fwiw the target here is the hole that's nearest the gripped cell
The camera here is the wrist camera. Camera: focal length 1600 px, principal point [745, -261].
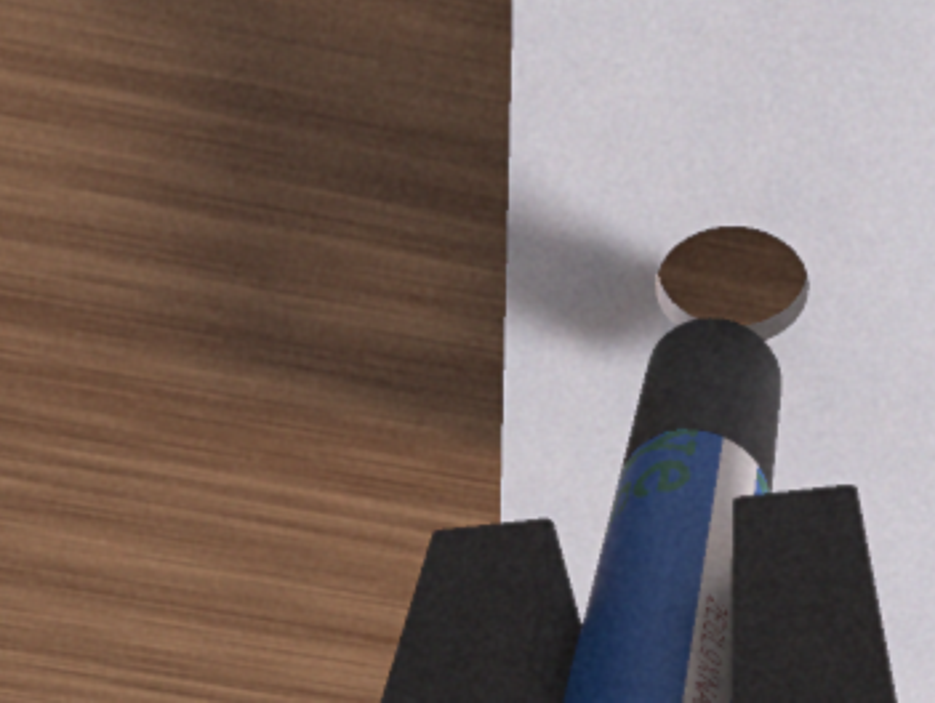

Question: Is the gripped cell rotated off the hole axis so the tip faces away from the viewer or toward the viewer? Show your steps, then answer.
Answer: If it were straight, the gripped cell would be seen about 45° from end-on
It's seen about 32° from end-on
Its rear end leans 45 - 32 = 13° toward the viewer, so its tip points away from the viewer
Answer: Away
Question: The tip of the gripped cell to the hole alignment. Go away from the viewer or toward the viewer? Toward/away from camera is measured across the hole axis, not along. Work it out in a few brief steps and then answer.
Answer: Tip at [714, 377], hole at [732, 287]
Gap along the axis ≈ 4.3 mm
Pushed straight in, it lands at [715, 336]
Its miss has a component of 50.0 px away from the viewer
Scale that way ≈ 9.88 px/mm
Offset = 50.0 / 9.88 = 5.1 mm
Answer: Toward
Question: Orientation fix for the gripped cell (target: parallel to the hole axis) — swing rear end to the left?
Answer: No
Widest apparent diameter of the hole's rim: 153 px
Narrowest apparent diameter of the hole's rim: 120 px
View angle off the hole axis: 42°
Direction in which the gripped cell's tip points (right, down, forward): [0.08, -0.17, 0.98]
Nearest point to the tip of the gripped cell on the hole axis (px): [732, 327]
